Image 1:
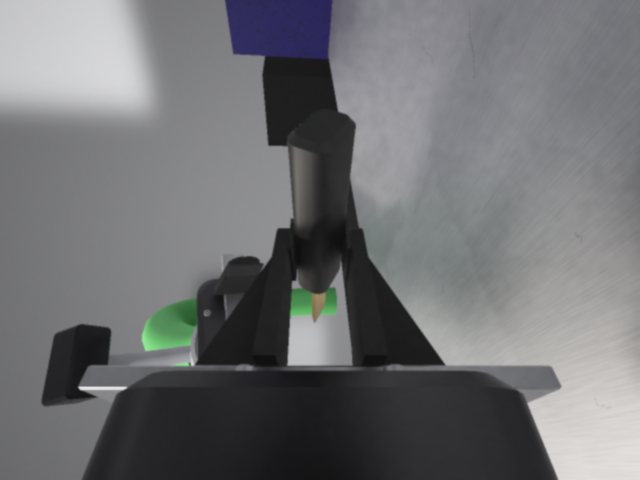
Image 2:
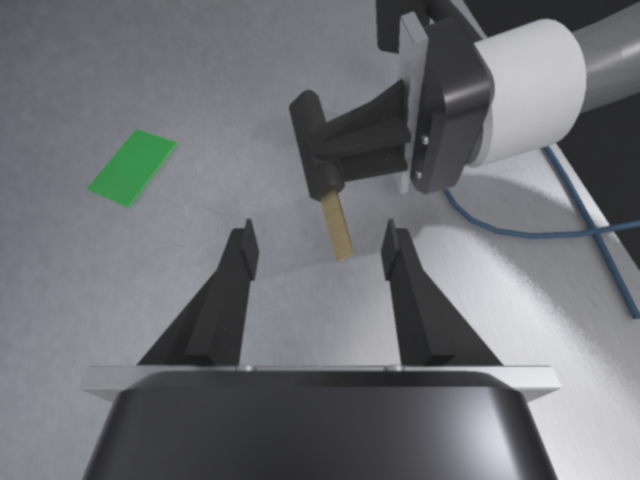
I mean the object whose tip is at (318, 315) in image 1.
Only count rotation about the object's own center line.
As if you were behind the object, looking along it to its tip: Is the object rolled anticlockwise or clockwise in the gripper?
Clockwise
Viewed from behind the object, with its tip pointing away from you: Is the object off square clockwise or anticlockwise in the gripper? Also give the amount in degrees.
Clockwise, 28.1°
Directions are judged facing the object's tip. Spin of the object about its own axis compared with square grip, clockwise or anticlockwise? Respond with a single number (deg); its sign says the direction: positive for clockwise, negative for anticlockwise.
-28.1
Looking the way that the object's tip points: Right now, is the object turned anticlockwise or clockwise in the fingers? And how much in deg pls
Clockwise, 28.1°
